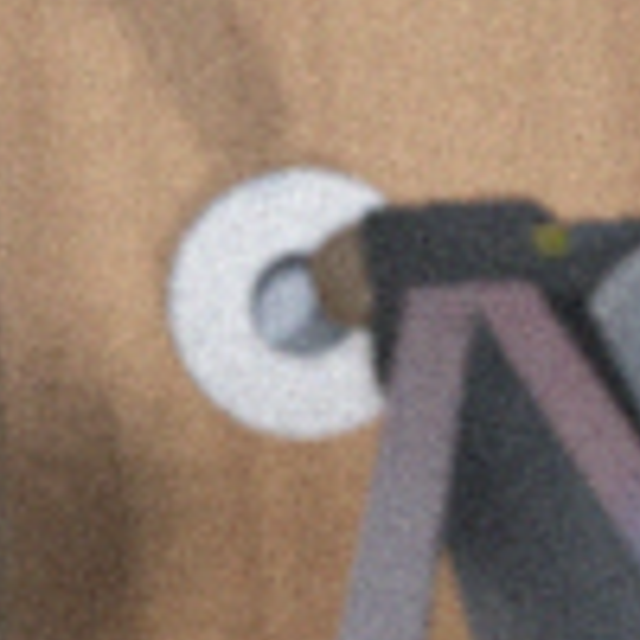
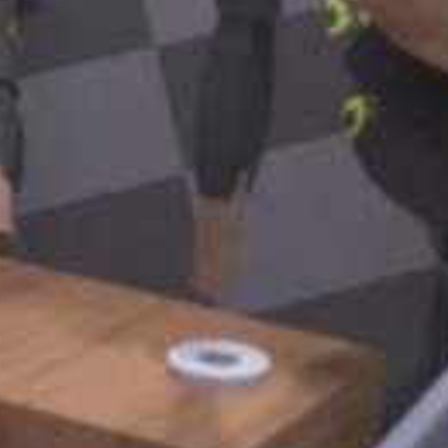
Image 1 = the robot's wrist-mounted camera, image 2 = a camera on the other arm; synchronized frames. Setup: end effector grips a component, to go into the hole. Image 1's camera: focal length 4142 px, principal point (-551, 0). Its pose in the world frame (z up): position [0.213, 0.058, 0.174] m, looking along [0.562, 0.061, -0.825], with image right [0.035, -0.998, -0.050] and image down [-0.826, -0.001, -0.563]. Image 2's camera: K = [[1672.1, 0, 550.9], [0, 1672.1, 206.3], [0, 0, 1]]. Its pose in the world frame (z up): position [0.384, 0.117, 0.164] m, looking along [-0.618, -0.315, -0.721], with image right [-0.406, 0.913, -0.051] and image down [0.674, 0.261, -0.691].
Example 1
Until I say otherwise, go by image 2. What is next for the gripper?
Shift the component 1.4 mm to the right and 1.1 mm further from the camera. Then slide it straight in.
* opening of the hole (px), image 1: (304, 304)
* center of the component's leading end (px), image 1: (362, 273)
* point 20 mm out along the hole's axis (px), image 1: (411, 337)
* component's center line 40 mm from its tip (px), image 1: (592, 346)
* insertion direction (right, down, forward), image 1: [0.01, 0.01, 1.00]
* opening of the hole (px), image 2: (219, 358)
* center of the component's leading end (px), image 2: (211, 289)
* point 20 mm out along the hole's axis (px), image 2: (236, 177)
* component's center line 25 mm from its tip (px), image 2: (241, 57)
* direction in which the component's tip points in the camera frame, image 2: [-0.17, 0.95, 0.26]
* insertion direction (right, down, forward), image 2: [-0.14, 0.96, 0.25]
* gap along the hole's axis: 8.0 mm
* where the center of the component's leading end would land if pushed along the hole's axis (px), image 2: (205, 360)
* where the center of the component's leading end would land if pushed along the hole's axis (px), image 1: (321, 263)

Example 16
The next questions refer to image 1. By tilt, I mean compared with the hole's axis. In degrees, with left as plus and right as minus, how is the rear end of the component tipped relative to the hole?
+2°

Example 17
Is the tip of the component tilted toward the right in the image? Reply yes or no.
yes
